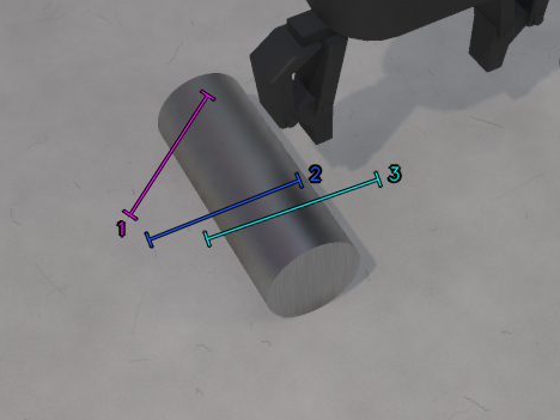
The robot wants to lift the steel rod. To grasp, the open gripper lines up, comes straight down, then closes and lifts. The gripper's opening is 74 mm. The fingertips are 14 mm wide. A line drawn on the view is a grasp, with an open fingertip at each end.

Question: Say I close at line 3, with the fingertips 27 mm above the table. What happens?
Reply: It slips out of the fingers as they lift.
